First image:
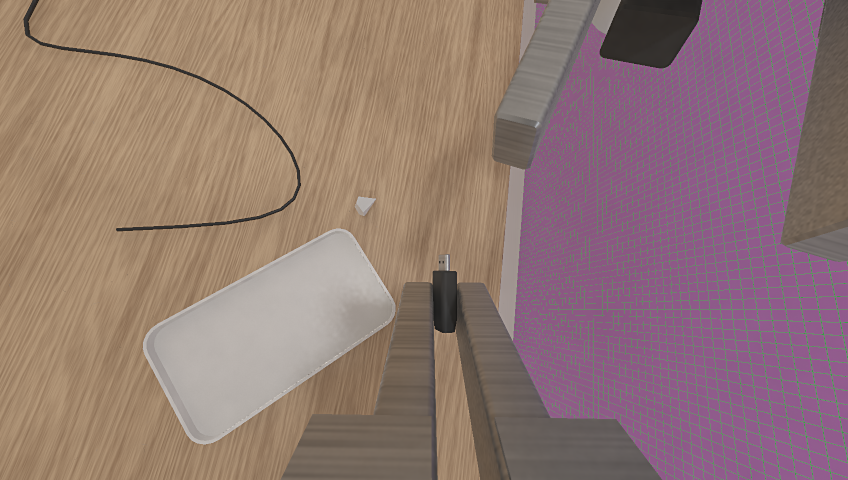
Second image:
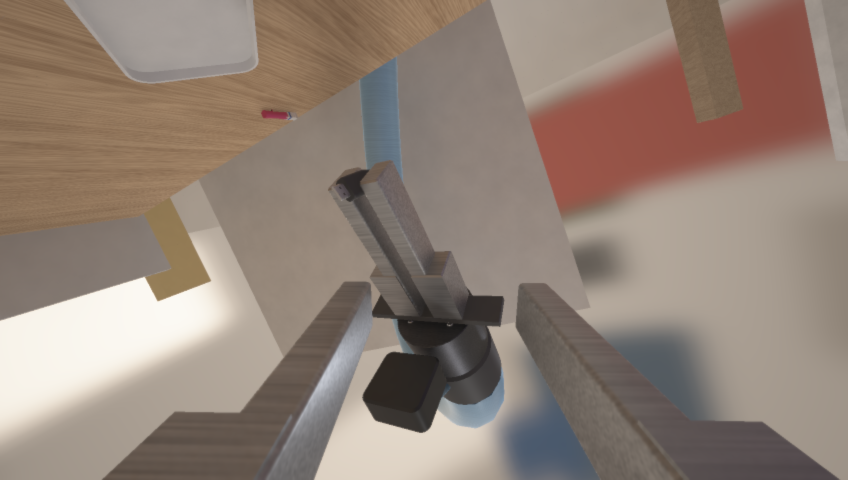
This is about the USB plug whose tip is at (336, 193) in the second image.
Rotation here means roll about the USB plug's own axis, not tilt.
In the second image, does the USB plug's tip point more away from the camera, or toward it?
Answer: Toward
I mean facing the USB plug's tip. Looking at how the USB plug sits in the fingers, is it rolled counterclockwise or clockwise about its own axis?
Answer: Counterclockwise
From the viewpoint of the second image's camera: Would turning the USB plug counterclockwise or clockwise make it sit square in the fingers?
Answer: Clockwise
